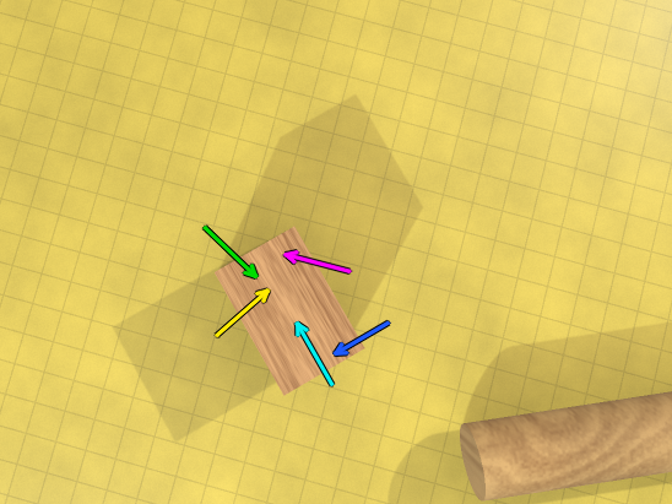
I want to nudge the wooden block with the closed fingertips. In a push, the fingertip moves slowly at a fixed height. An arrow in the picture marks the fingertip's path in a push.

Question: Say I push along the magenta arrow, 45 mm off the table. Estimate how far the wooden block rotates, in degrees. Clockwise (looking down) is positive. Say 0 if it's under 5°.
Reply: -25
